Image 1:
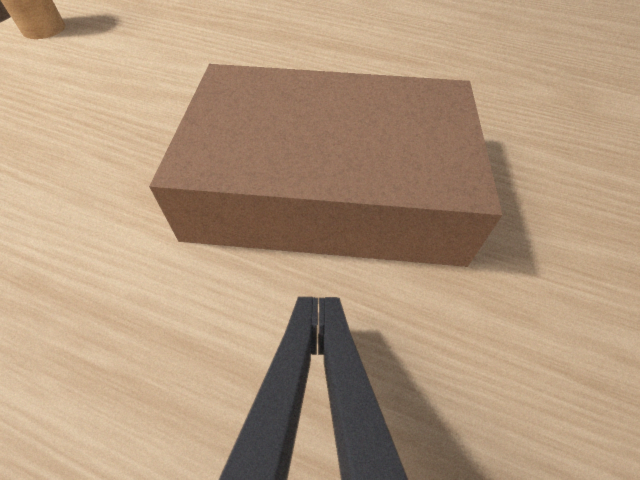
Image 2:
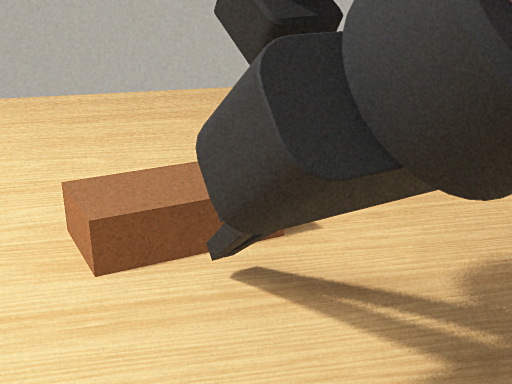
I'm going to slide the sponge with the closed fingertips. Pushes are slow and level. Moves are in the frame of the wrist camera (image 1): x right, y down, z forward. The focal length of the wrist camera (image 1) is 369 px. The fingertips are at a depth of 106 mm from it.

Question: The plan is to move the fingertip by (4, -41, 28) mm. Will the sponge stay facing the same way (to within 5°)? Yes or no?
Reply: Yes
